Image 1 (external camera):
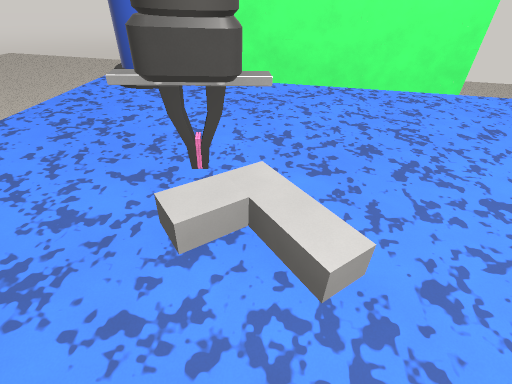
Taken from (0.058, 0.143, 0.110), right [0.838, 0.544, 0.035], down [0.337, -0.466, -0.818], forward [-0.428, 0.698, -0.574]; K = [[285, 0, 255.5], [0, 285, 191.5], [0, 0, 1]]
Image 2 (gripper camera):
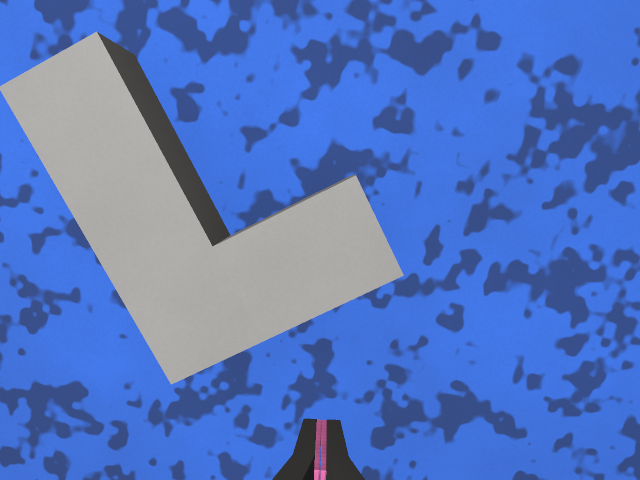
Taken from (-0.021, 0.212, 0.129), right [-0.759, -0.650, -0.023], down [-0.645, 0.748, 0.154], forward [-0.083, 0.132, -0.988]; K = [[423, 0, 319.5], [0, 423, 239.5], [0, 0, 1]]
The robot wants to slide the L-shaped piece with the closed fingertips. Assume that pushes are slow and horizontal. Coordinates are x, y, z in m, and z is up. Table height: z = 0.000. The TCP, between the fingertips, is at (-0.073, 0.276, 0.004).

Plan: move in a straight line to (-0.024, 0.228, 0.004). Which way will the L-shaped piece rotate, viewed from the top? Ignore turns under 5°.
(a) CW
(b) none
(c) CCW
c

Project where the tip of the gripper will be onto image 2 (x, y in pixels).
(302, 224)

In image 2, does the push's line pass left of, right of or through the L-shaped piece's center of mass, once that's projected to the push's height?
Right of it
